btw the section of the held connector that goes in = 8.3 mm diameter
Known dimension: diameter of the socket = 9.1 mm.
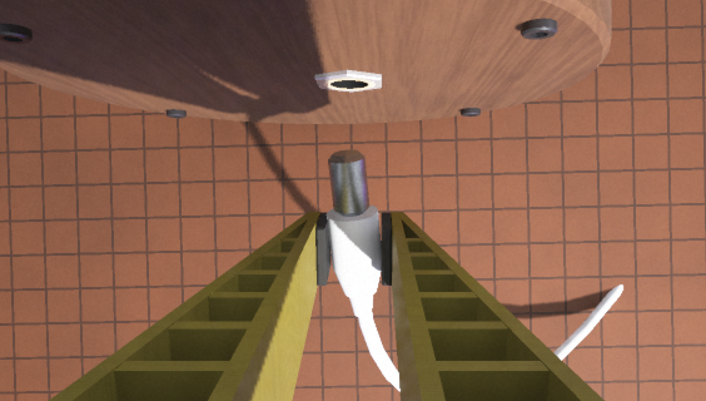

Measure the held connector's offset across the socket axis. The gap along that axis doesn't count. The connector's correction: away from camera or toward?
Away from the camera.
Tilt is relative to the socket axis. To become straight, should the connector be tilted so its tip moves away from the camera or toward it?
It should be tilted so its tip moves away from the camera.
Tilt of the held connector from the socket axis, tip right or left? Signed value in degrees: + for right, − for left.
-6
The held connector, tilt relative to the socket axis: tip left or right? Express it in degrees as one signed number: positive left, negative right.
6
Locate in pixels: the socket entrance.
(349, 84)
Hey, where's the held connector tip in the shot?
(345, 152)
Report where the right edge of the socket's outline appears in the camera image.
(368, 84)
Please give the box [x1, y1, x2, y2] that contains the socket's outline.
[330, 80, 368, 88]
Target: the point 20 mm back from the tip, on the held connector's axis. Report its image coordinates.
(354, 236)
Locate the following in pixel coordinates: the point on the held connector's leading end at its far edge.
(345, 149)
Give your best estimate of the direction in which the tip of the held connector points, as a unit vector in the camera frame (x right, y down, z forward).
[-0.09, -0.93, -0.35]
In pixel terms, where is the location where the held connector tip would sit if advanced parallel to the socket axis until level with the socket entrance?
(345, 75)
